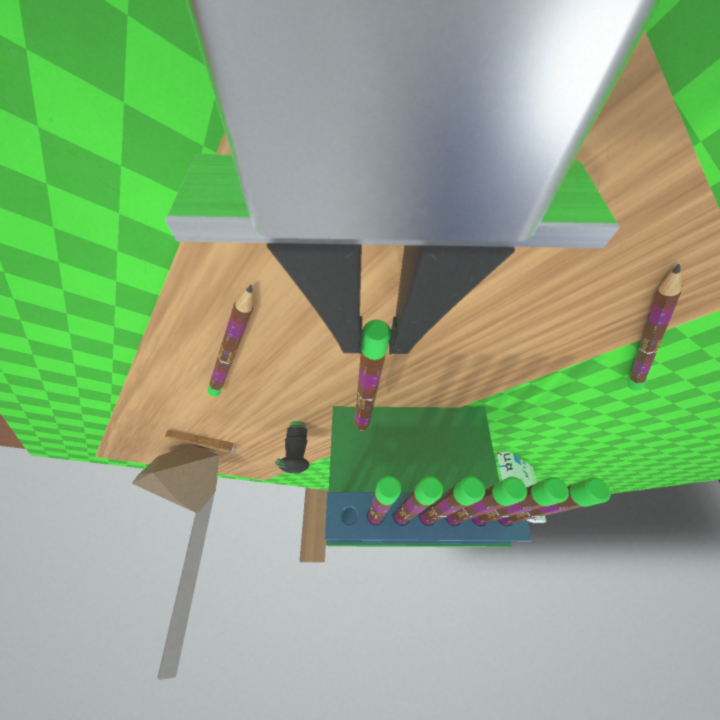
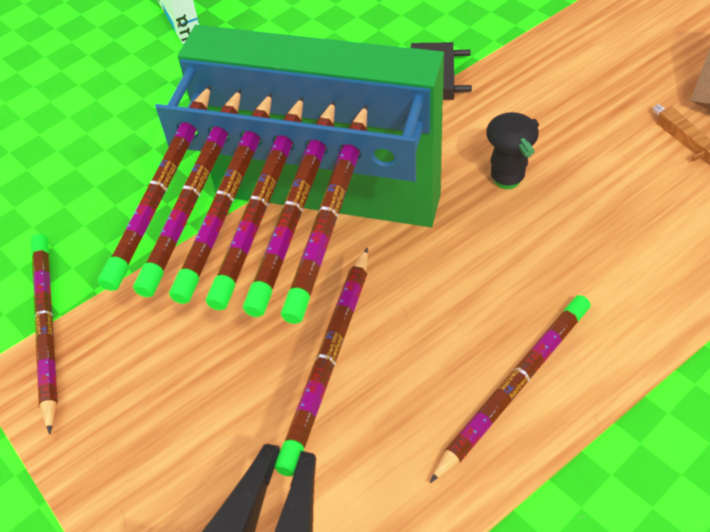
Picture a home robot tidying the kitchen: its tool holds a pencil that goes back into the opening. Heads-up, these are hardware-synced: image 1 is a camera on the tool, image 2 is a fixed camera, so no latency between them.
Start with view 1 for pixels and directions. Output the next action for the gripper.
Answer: Tilt the pencil's rear end 5° up in the image, pivoting on its leading end. Shift the pencil 7.5 mm left and 53.6 mm down in the image. Then guide it straight in.
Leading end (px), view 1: [361, 430]
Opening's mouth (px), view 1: [349, 515]
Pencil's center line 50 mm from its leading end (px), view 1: [364, 408]
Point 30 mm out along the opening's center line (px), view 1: [349, 509]
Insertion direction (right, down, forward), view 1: [-0.02, 0.51, 0.86]
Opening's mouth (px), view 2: [383, 157]
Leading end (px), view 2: [367, 248]
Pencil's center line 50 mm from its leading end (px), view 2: [340, 319]
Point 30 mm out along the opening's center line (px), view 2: [369, 202]
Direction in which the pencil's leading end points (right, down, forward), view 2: [0.28, -0.72, 0.63]
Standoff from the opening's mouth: 16.5 mm
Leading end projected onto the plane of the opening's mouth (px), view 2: [374, 224]
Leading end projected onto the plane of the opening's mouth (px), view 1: [360, 437]
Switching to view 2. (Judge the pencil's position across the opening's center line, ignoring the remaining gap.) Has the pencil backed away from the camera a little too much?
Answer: Yes
